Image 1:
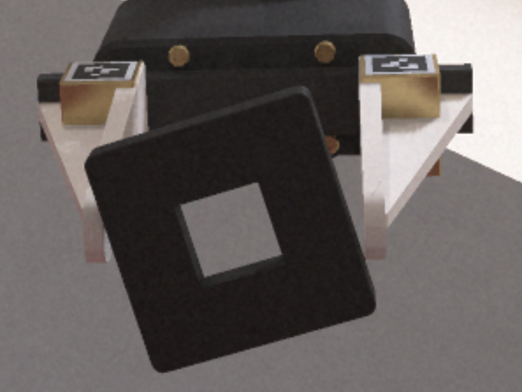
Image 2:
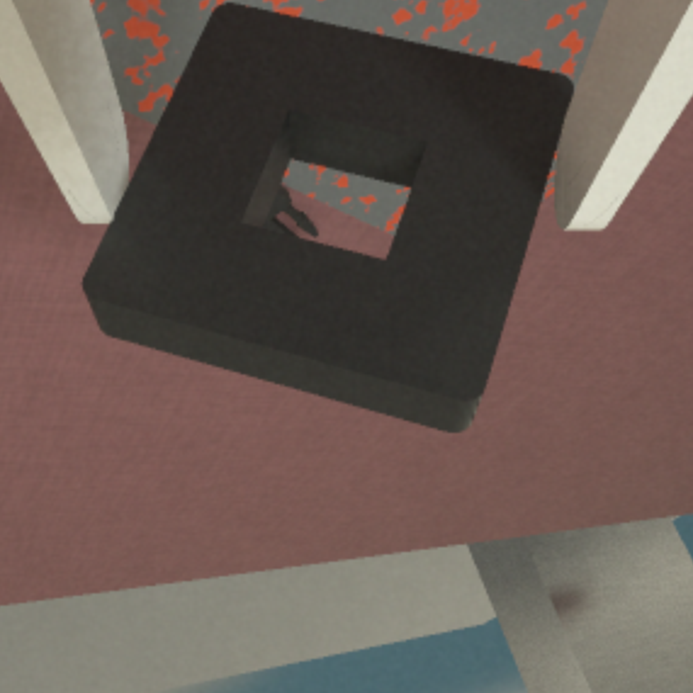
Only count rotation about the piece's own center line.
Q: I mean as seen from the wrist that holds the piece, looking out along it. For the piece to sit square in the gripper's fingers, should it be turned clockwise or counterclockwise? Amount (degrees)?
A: 16.0° counterclockwise

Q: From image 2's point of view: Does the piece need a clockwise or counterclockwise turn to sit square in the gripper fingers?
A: Counterclockwise

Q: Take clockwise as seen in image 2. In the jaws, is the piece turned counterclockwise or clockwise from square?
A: Clockwise
